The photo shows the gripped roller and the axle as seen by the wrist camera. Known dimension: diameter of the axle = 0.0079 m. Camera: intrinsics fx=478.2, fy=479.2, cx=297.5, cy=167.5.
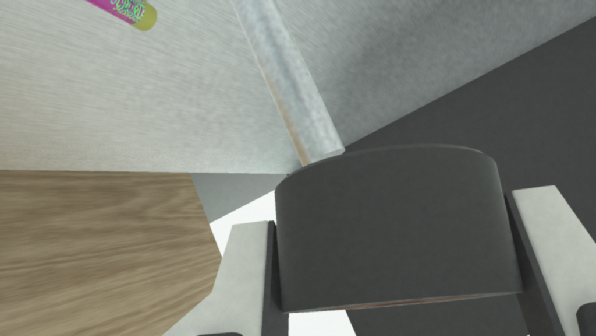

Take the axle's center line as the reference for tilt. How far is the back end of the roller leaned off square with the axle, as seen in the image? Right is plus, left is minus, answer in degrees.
-17°
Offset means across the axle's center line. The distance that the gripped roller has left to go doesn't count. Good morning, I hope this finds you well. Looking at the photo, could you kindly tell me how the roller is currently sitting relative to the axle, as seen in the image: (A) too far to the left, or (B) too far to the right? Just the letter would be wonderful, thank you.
B
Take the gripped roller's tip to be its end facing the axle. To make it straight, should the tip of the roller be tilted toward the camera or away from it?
The tip should be tilted 10° toward the camera.
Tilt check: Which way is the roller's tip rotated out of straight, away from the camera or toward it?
The tip is rotated 10° away from the camera.
